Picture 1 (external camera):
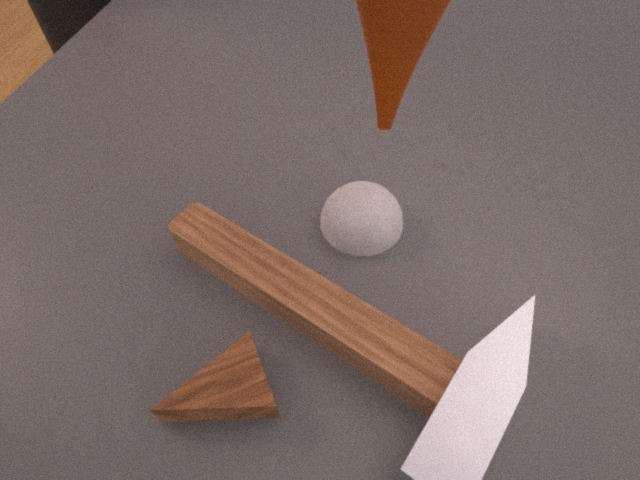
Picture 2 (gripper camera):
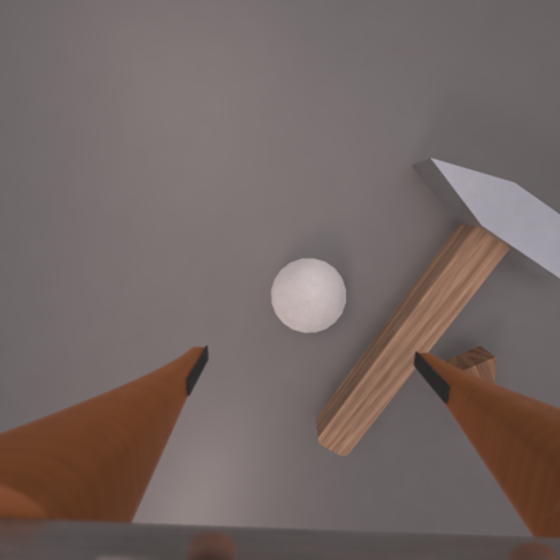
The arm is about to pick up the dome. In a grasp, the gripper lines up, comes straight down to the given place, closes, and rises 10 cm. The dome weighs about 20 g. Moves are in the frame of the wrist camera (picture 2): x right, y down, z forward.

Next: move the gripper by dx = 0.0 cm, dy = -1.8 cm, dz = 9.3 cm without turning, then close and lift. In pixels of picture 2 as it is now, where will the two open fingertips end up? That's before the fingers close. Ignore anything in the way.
(241, 292) and (353, 295)

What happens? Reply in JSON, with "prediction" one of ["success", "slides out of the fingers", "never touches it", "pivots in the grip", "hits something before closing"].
{"prediction": "success"}
